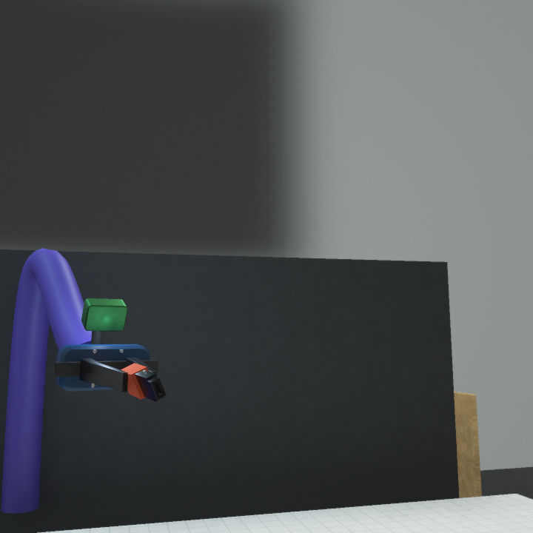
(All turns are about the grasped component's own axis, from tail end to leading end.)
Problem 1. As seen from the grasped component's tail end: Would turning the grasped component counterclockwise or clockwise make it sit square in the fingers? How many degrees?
counterclockwise, 25 deg
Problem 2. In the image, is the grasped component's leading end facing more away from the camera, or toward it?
toward
